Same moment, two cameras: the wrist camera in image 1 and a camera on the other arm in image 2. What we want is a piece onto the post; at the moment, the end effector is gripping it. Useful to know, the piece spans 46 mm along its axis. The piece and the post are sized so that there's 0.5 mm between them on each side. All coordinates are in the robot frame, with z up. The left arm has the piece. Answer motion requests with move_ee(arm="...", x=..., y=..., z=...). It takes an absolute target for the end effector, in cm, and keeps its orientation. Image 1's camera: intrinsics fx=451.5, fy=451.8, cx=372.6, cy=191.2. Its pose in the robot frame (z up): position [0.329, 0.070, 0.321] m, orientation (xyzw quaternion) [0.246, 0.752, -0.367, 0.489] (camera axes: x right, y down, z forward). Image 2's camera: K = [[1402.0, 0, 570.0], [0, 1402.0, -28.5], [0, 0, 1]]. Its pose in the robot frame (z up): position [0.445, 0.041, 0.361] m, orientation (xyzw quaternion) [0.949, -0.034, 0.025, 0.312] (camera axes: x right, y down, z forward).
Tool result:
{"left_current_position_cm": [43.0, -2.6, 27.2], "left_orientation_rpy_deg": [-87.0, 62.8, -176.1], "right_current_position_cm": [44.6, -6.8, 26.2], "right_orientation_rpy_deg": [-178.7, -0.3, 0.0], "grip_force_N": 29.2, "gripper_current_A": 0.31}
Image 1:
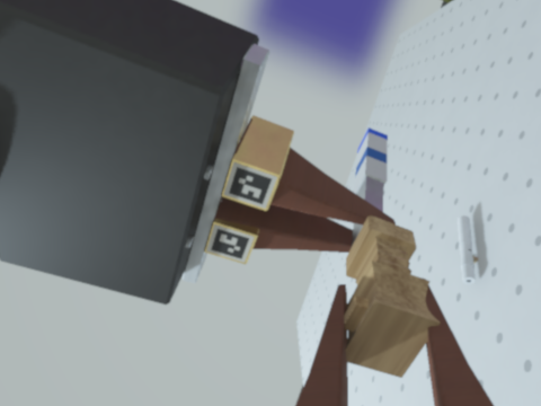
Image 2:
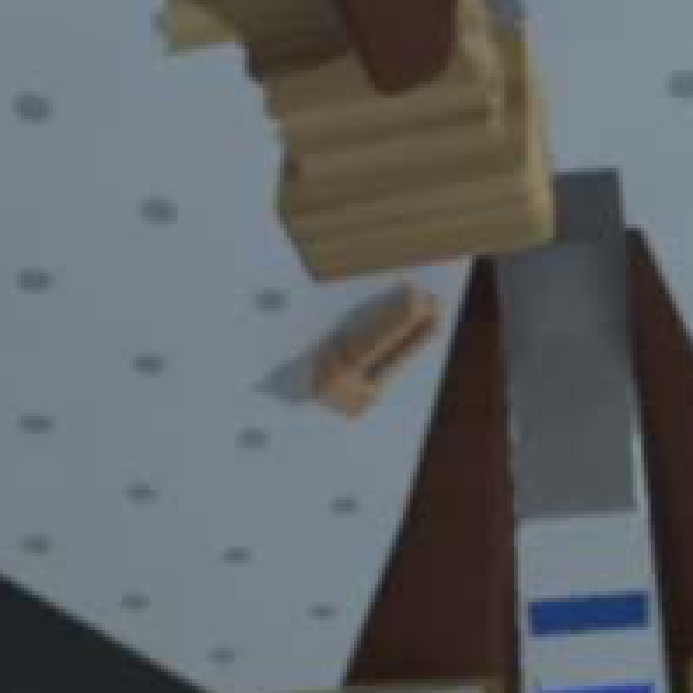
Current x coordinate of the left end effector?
43.0
